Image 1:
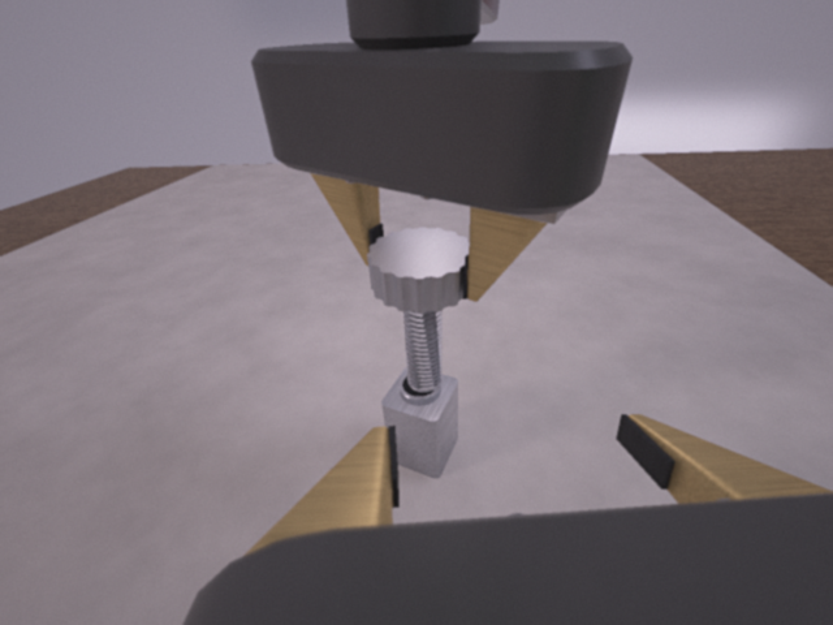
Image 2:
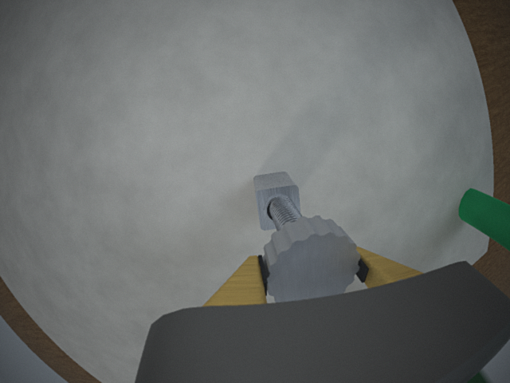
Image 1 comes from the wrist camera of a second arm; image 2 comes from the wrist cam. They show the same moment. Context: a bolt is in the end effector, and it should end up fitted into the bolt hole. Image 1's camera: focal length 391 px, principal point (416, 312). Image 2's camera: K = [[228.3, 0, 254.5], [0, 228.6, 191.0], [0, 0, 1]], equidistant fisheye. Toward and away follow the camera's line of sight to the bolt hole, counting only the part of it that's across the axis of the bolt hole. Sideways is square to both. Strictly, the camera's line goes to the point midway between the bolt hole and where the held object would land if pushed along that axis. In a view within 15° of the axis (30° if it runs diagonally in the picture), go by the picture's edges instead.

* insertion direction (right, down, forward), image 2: [-0.04, -0.30, 0.95]
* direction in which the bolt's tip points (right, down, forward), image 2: [-0.09, -0.33, 0.94]
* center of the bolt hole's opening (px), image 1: (419, 383)
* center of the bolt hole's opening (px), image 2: (279, 210)
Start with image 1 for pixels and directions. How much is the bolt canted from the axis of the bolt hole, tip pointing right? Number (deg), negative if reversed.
-1.4
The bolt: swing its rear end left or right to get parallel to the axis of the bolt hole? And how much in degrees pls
left, 1.4°
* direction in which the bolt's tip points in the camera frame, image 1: [0.03, 0.80, 0.60]
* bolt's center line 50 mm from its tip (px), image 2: (297, 239)
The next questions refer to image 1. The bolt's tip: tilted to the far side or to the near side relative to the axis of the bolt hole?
far side
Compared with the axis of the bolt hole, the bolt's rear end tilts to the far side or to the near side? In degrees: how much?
near side, 3.5°
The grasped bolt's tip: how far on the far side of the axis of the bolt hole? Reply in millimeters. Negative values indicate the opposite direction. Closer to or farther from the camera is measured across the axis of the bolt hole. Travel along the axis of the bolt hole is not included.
2
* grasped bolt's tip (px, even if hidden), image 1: (424, 380)
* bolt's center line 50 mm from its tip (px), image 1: (422, 310)
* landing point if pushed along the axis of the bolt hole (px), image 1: (424, 381)
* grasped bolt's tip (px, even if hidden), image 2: (281, 206)
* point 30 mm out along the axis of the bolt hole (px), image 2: (285, 226)
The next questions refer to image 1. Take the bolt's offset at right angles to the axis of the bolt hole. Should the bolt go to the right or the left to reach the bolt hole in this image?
The left
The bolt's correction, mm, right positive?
-3 mm
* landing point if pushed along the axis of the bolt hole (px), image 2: (281, 206)
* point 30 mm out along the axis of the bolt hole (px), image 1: (416, 342)
